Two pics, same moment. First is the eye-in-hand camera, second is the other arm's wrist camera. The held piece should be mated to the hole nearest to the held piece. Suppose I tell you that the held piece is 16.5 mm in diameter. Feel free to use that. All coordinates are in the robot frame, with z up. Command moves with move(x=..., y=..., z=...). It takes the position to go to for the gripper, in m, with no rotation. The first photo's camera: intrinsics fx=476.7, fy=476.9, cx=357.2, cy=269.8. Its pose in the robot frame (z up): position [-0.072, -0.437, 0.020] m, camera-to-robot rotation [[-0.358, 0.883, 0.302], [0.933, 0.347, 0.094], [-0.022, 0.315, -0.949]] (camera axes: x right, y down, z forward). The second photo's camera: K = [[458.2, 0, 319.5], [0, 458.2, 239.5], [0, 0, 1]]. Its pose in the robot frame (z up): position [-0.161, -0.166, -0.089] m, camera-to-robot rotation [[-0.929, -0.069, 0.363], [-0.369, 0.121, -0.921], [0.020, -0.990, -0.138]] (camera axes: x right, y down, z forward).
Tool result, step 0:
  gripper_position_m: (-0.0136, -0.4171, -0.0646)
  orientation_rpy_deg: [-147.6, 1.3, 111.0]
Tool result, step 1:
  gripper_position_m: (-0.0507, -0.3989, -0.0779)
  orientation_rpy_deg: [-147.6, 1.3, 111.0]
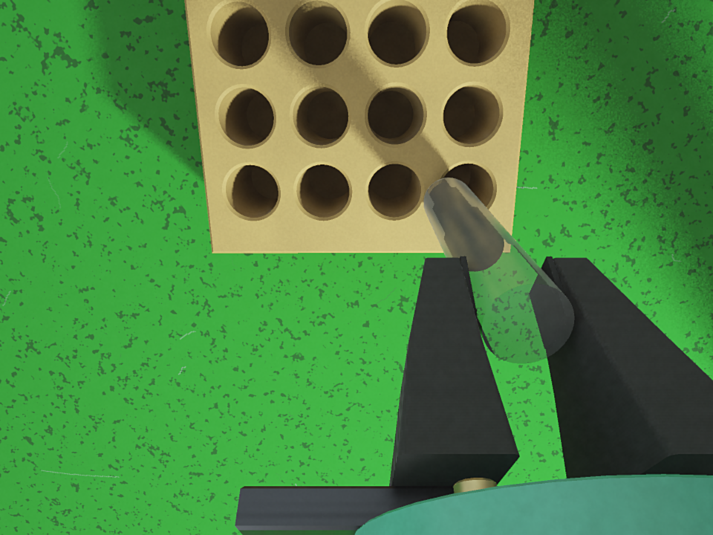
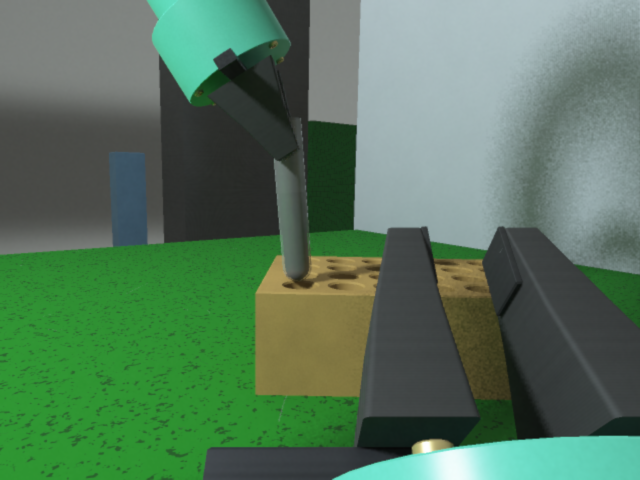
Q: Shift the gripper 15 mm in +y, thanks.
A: move(x=-0.0507, y=-0.3839, z=-0.0779)
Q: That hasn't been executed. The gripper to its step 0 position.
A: move(x=-0.0136, y=-0.4171, z=-0.0646)
